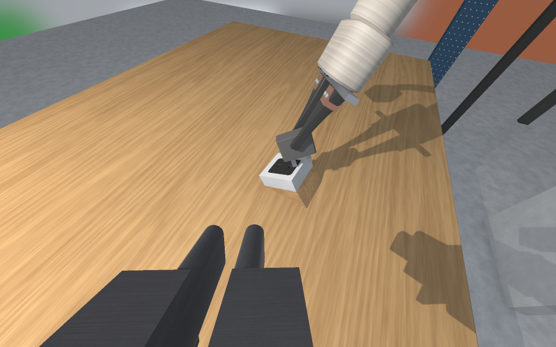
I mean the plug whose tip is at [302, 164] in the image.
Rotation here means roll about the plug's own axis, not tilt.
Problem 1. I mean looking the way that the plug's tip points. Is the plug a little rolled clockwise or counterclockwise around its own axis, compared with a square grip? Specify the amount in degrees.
1° counterclockwise
